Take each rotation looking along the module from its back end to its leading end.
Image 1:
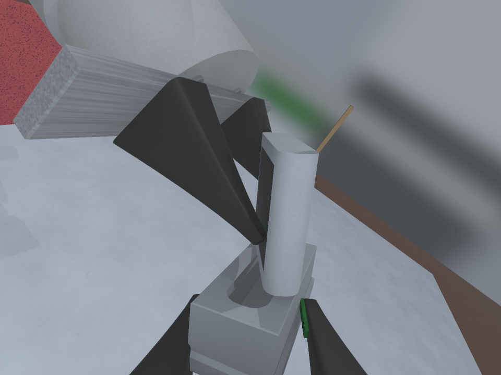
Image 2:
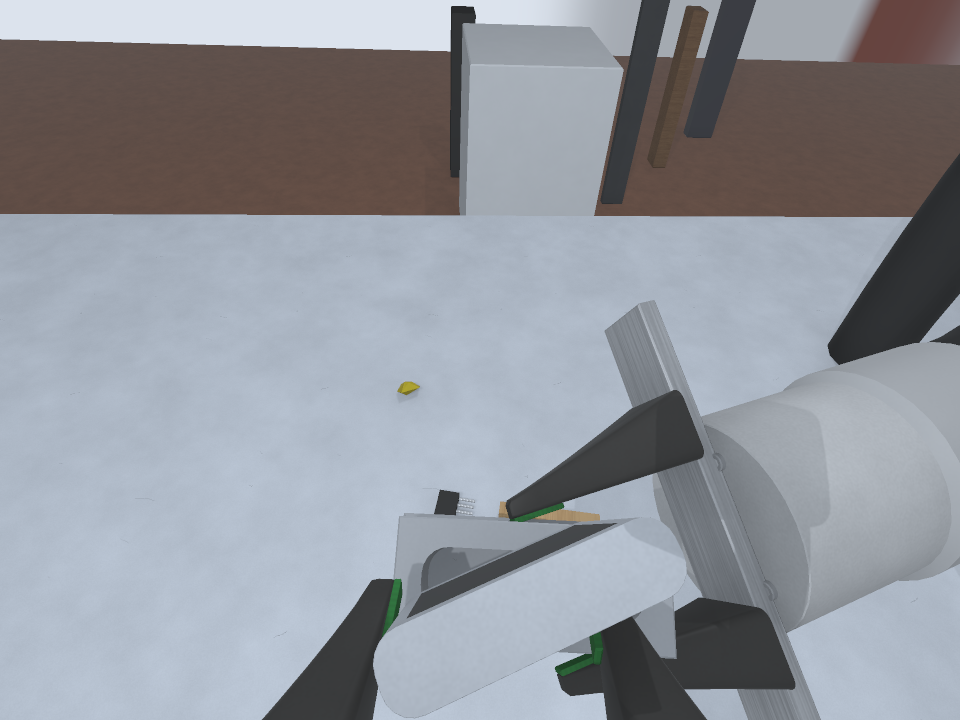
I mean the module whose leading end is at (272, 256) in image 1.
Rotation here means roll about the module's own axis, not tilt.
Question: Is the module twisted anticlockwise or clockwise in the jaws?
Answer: anticlockwise
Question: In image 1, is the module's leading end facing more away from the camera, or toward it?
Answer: away
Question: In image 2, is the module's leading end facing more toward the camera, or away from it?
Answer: away
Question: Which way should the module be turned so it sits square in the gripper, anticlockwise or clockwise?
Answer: clockwise
